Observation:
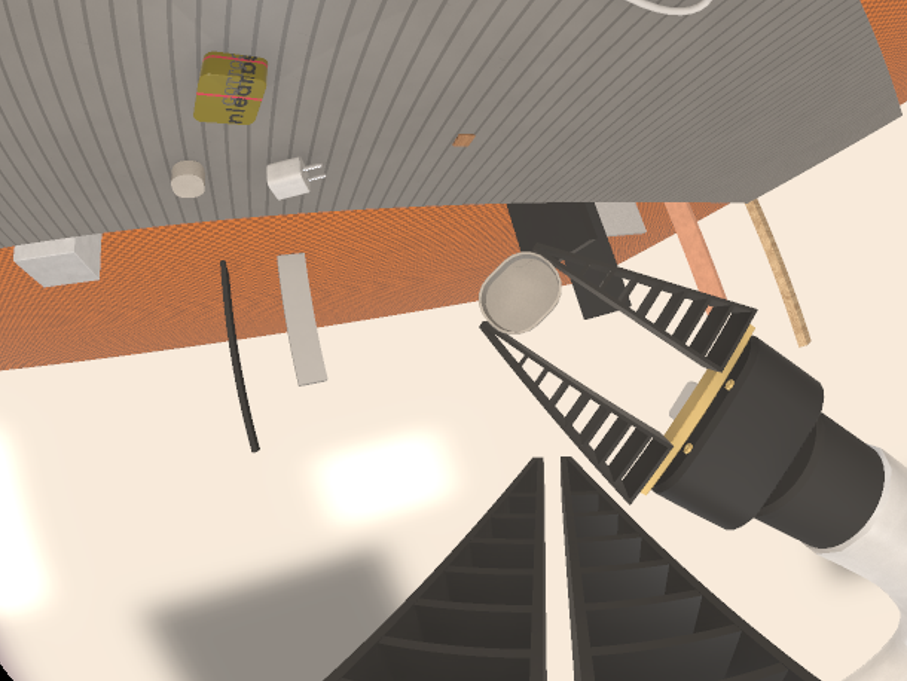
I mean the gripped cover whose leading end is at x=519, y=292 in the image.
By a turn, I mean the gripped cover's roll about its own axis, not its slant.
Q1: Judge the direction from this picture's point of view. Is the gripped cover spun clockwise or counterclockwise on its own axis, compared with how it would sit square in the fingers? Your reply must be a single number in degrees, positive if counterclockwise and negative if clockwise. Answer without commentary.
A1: -11
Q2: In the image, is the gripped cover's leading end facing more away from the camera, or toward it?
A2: Toward
